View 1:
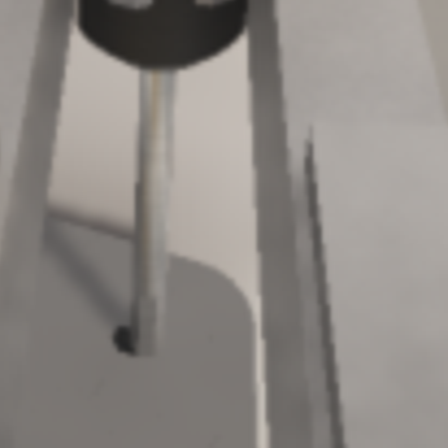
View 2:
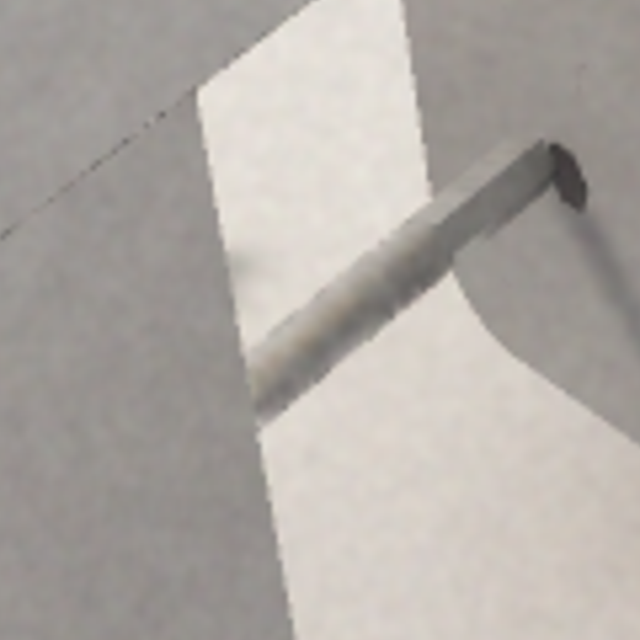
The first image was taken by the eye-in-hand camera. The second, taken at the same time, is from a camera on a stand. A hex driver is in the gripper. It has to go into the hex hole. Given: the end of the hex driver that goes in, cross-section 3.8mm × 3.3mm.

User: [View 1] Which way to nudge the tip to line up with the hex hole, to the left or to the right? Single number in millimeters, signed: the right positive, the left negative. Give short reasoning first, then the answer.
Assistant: Tip at [146, 346], hex hole at [128, 340]
Gap along the axis ≈ 0.7 mm
Pushed straight in, it lands at [143, 350]
Its miss has a component of 18.5 px to the right
Scale that way ≈ 8.43 px/mm
Offset = 18.5 / 8.43 = 2.2 mm
Answer: -2.2
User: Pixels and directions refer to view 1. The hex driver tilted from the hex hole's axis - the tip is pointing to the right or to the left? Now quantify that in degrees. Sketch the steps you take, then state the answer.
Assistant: Tip at [146, 346]
30 mm back along its center line: [154, 152]
If it were straight, that would be at [248, 170]
The difference has a component of 89.8 px to the left
At about 9.29 px/mm, that's 89.8 / 9.29 = 9.7 mm
Its tail end leans asin(9.7 / 30) = 19° that way, so its tip points to the right
Answer: Right, 19°
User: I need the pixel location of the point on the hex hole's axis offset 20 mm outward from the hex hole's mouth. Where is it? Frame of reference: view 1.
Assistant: [192, 227]
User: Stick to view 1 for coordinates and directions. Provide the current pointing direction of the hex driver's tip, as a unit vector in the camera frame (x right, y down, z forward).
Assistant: [-0.07, 0.86, 0.51]
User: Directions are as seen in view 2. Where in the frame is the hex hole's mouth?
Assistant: [567, 177]
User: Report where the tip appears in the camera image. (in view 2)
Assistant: [535, 157]
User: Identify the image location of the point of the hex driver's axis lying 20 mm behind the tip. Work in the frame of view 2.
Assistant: [313, 341]
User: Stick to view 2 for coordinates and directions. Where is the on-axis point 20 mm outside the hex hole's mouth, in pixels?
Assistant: [262, 319]
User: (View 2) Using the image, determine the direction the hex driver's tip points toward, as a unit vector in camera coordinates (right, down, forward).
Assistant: [0.50, -0.36, 0.79]
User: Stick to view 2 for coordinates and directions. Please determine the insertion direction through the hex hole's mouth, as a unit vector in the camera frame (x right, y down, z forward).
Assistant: [0.77, -0.29, 0.58]
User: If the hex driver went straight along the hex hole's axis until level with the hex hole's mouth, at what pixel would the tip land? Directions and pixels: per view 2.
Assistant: [545, 152]
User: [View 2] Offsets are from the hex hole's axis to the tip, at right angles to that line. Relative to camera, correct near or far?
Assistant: Near
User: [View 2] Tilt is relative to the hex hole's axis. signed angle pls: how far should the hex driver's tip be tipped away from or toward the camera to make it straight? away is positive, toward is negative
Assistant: -16°
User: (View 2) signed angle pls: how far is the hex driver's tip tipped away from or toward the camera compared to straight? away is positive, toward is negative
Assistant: +16°
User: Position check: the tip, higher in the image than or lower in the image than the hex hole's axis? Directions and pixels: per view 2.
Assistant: Higher
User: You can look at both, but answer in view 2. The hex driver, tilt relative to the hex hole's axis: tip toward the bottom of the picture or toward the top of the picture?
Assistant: Up
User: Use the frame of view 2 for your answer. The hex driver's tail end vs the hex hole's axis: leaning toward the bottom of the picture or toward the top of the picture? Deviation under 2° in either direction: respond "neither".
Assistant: Down
